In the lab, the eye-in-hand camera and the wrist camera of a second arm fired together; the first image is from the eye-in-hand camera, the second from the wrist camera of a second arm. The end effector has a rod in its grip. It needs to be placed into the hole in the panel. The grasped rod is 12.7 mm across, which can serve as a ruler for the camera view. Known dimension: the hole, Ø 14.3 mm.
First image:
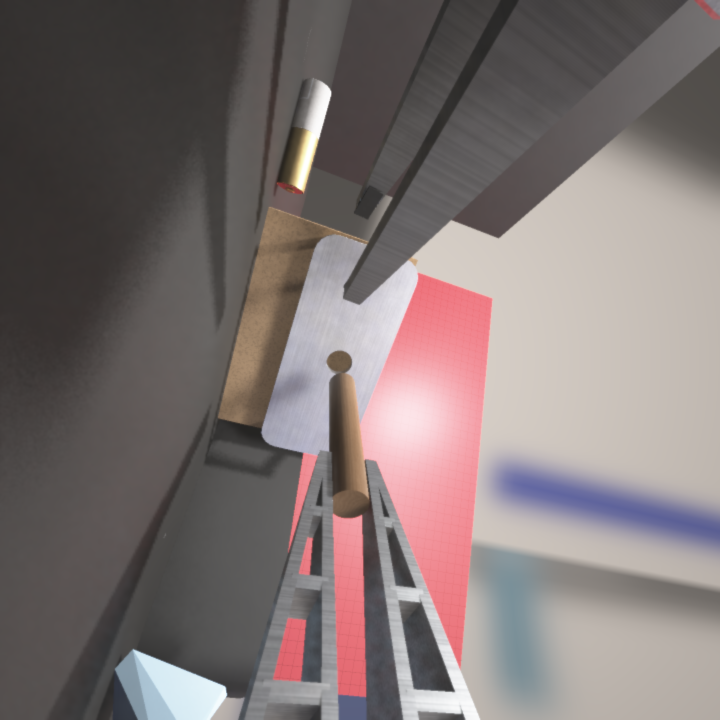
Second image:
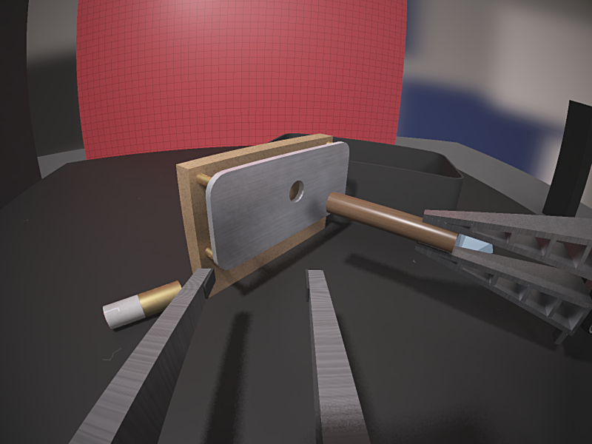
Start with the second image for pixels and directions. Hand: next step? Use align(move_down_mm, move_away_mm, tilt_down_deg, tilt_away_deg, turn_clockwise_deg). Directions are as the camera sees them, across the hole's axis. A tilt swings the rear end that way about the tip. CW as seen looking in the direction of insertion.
align(0.6, -1.0, 2, -5, 0)
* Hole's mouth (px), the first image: [339, 362]
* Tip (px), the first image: [341, 384]
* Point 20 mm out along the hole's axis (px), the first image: [341, 378]
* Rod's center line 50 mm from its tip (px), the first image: [346, 455]
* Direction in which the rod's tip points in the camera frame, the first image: [-0.05, -0.46, 0.89]
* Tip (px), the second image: [331, 202]
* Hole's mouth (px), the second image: [296, 191]
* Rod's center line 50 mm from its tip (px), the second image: [415, 228]
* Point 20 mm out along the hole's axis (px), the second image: [323, 200]
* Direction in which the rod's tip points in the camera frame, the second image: [-0.83, -0.29, 0.48]
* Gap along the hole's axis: 24.7 mm
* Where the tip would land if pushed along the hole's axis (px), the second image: [298, 190]
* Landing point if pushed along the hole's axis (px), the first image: [338, 364]

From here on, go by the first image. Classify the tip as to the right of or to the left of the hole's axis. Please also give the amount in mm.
Left, 0.4 mm

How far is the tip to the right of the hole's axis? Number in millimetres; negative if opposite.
-0.4
